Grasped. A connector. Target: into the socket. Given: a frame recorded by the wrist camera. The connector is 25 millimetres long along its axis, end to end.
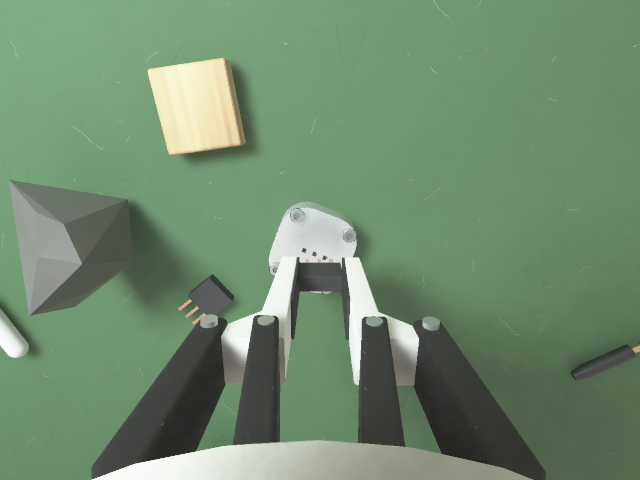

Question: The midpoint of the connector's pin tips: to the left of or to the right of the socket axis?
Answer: right

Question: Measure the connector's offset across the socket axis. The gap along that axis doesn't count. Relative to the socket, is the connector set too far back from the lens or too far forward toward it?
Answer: Too far forward toward the lens, 2 mm.

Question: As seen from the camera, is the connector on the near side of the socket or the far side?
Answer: near

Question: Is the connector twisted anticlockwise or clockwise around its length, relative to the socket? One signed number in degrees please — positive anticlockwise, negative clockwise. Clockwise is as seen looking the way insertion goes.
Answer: 21

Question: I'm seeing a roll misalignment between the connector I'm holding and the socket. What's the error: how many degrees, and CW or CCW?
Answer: 21° CCW

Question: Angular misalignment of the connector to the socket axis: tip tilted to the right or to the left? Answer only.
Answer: left

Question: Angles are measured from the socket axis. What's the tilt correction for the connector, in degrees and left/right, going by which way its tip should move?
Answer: 2° right
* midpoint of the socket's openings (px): (314, 254)
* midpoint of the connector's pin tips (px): (319, 260)
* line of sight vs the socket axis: 21°
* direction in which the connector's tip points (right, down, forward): [-0.04, -0.30, 0.95]
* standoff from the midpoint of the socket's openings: 1.2 cm
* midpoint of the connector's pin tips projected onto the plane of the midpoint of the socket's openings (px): (319, 251)
